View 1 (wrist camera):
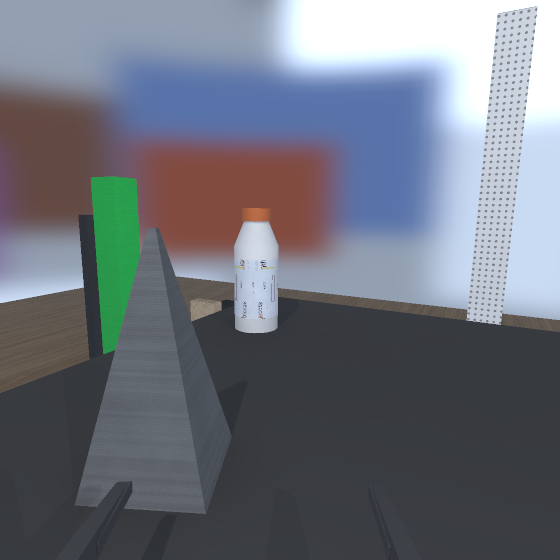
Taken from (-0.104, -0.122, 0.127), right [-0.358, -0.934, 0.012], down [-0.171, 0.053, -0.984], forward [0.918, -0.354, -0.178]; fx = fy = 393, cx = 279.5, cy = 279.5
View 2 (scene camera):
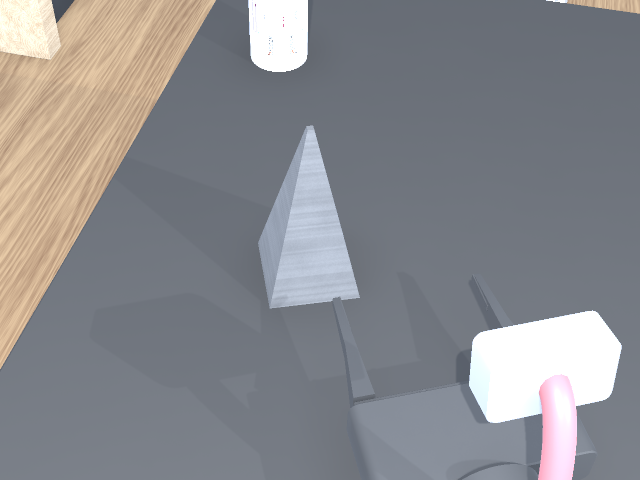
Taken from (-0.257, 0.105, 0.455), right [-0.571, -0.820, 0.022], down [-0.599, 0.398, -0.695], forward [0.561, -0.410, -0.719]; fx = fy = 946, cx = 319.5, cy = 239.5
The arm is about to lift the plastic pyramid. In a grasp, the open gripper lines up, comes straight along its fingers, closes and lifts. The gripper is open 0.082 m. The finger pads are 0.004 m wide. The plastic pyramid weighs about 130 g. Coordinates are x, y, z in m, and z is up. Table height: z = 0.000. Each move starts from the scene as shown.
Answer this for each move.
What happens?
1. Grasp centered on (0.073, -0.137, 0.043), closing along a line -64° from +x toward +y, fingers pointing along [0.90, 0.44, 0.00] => It slips out as the fingers close.
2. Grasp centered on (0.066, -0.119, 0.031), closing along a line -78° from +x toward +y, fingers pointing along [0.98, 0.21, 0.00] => It slips out as the fingers close.
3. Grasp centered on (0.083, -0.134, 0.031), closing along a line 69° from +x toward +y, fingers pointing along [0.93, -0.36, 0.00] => It's held firmly, and lifts cleanly.
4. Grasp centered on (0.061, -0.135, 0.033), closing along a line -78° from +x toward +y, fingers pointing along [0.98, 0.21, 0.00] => It slips out as the fingers close.
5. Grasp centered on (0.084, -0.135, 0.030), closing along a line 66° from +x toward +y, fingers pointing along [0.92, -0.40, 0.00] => It's held firmly, and lifts cleanly.
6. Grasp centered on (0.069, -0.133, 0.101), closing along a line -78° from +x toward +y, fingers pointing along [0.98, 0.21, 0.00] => The fingers miss it, and close on air.
